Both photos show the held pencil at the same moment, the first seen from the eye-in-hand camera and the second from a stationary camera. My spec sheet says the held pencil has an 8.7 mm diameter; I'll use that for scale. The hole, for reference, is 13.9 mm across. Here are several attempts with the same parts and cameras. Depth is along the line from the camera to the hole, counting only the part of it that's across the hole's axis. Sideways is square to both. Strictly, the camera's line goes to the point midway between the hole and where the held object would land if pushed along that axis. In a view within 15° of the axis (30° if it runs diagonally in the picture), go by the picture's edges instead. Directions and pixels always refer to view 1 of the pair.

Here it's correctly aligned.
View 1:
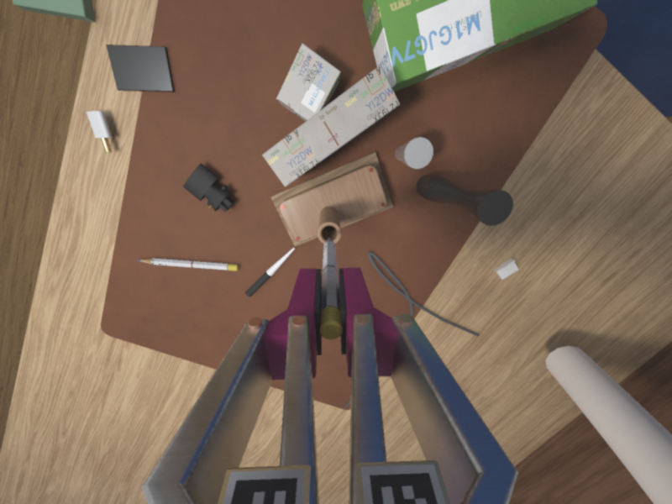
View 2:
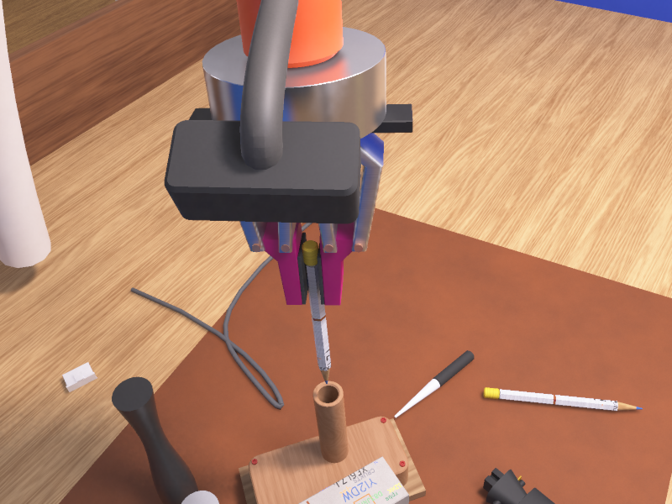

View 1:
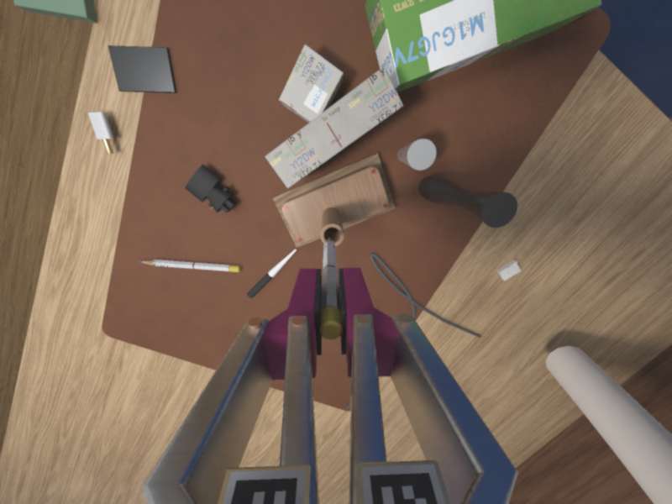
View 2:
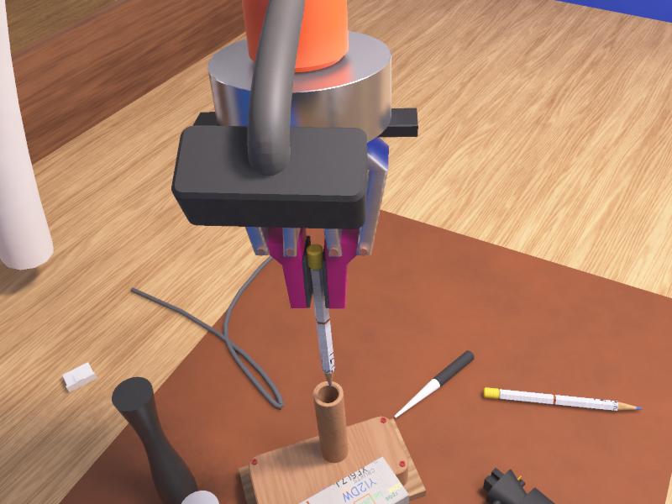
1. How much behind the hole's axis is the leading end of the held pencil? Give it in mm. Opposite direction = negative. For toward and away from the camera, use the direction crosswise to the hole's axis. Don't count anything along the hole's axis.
-1
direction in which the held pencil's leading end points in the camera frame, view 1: [-0.03, -0.38, 0.93]

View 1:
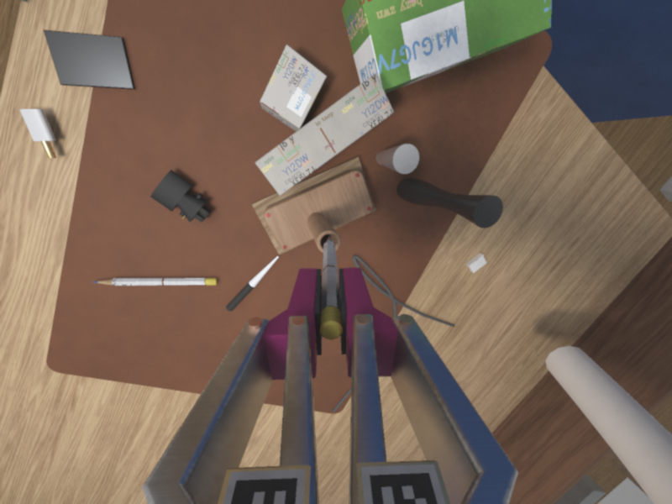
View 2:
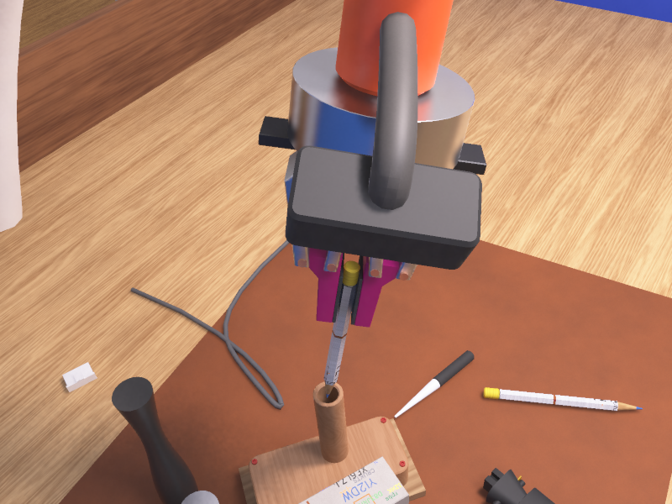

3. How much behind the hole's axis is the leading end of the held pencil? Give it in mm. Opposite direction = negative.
-5
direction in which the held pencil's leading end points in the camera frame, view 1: [-0.03, -0.38, 0.93]

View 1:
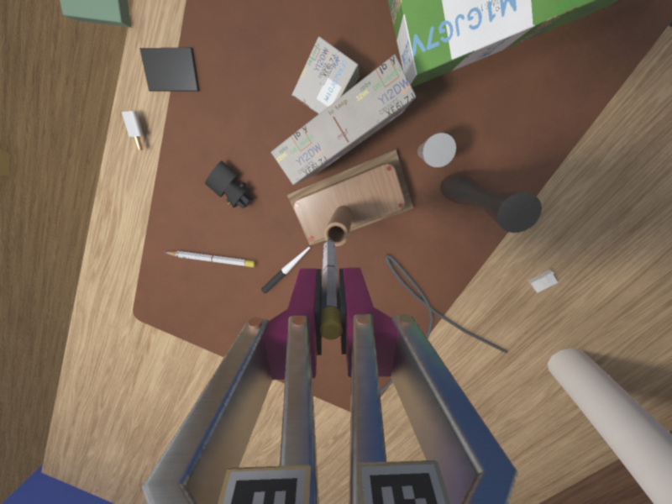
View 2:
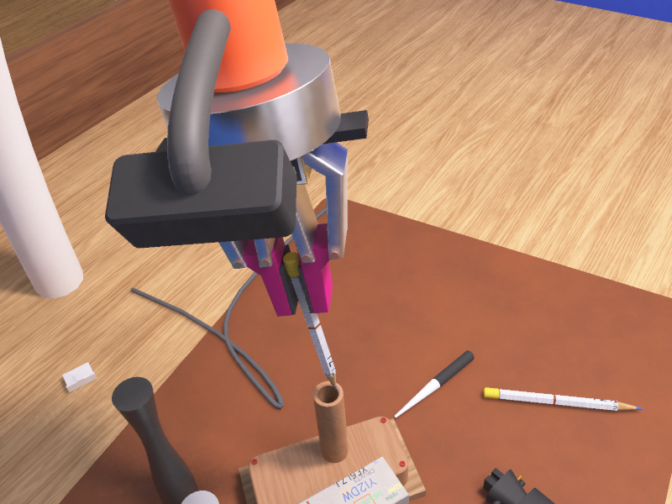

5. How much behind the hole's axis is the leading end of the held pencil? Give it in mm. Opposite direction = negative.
4
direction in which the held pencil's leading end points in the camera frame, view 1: [-0.03, -0.38, 0.93]

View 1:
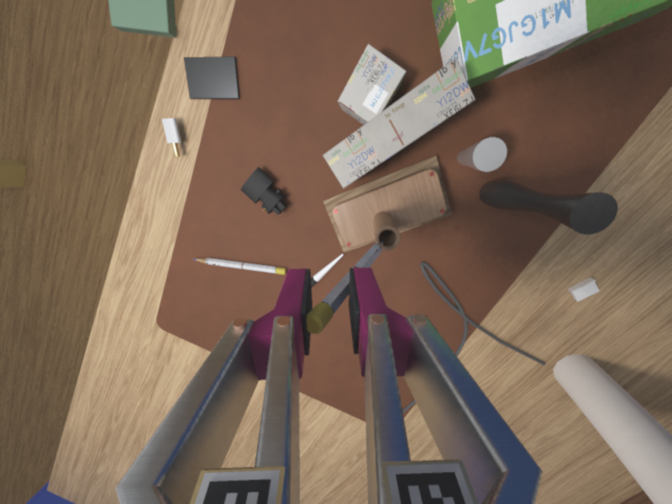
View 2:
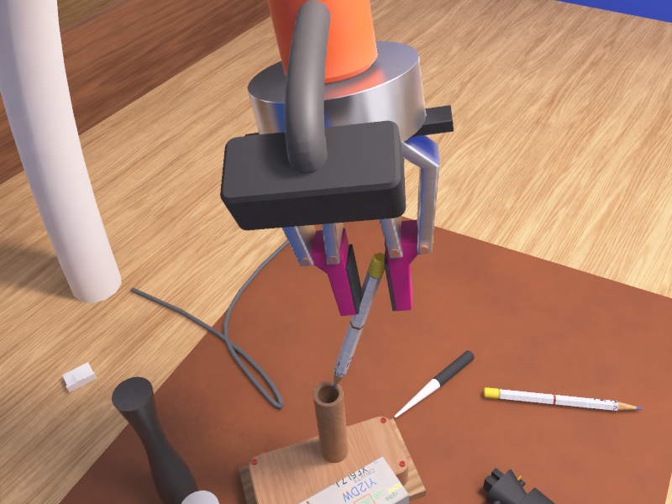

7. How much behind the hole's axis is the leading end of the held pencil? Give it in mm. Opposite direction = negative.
1
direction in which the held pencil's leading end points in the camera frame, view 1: [0.37, -0.33, 0.87]
